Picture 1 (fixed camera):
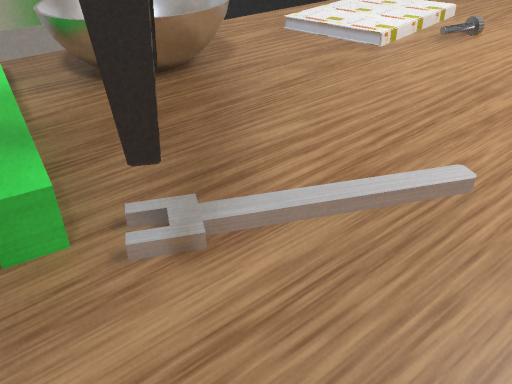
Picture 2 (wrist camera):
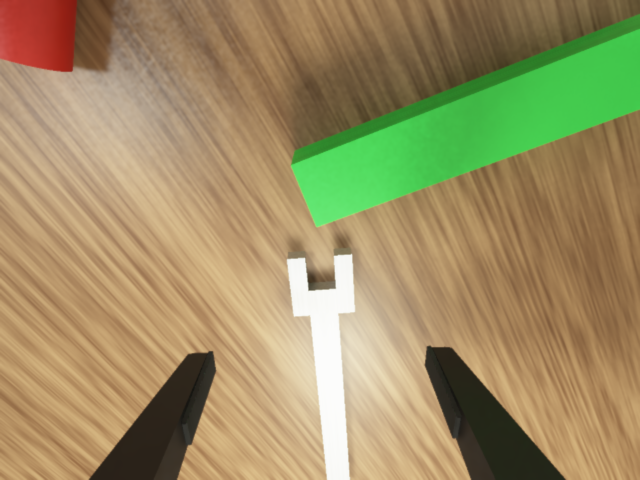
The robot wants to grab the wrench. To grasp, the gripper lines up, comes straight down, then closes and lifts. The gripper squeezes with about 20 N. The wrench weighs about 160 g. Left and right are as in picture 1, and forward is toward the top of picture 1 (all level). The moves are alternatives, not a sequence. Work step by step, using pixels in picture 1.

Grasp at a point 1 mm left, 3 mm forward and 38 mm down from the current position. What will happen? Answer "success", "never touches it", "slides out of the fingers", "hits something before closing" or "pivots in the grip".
Open fingertips: (158, 148) and (160, 246)
Their height above the table: 21 mm
Way in: clear.
Between the pads: nothing. They close 13 mm short of it.
Answer: never touches it

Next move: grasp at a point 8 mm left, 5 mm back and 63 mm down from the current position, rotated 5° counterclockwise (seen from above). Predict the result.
Open fingertips: (139, 203) and (154, 315)
Their height above the table: -4 mm
Way in: a finger hits the table at (140, 310).
Answer: A finger hits the table on the way in.

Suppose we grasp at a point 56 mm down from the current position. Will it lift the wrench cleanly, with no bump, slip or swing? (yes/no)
Open fingertips: (163, 184) and (167, 292)
Their height above the table: 3 mm
Way in: clear.
The fingers overlap it by 5 mm from their tips.
Width at the pads: 30 mm
Once gripped, the pads press on it head-on.
Weight: about 160 g
Center of mass: (295, 204), 58 mm horizontally from the middle of where it's gripped
The pads can hold that.
Answer: yes

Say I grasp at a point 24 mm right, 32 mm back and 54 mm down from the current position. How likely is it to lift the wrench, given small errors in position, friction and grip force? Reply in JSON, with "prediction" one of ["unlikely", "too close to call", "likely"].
Open fingertips: (206, 219) and (230, 365)
Their height above the table: 4 mm
Way in: a finger hits the wrench at (215, 211).
Answer: {"prediction": "unlikely"}

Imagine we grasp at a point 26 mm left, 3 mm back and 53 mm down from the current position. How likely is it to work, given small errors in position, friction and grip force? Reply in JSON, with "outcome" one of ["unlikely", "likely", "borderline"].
Open fingertips: (108, 183) and (92, 294)
Their height above the table: 5 mm
Way in: clear.
Between the pads: nothing. They close 5 mm to the side of it.
Answer: {"outcome": "unlikely"}
